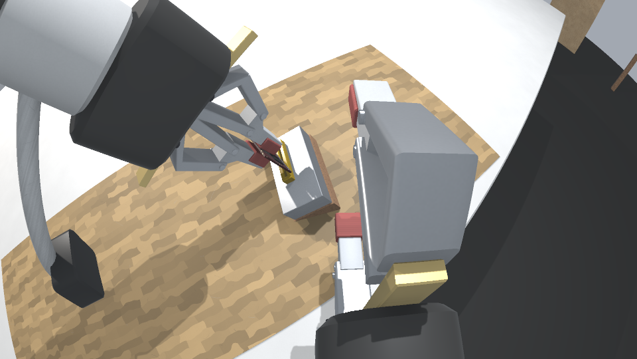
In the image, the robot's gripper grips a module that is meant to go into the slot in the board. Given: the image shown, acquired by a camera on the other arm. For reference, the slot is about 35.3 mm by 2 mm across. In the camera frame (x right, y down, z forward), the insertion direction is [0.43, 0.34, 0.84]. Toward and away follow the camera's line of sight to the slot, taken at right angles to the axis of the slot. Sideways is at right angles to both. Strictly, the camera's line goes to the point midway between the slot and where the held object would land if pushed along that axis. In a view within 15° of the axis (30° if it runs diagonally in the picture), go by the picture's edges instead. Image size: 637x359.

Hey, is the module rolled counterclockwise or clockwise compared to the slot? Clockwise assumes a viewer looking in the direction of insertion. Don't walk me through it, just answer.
counterclockwise
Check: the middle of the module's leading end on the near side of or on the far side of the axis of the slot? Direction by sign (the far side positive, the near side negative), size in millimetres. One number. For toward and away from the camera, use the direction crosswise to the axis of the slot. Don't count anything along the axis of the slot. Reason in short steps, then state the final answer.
Leading end at (281, 160), slot at (281, 159)
Gap along the axis ≈ 1.4 mm
Pushed straight in, it lands at (281, 161)
Its miss has a component of 1.6 px to the near side
Scale that way ≈ 0.87 px/mm
Offset = 1.6 / 0.87 = 1.8 mm
So: -1.8
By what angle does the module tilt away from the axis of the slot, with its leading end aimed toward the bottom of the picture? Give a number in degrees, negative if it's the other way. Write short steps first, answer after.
Leading end at (281, 160)
30 mm back along its center line: (259, 146)
If it were straight, that would be at (261, 146)
The difference has a component of 1.6 px toward the bottom of the picture
At about 1.27 px/mm, that's 1.6 / 1.27 = 1.3 mm
Its rear end leans asin(1.3 / 30) = 2° that way, so its leading end points toward the top of the picture
So: -2
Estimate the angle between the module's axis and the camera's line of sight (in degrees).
42
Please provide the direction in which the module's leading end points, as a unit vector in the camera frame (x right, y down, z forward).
[0.47, 0.32, 0.82]
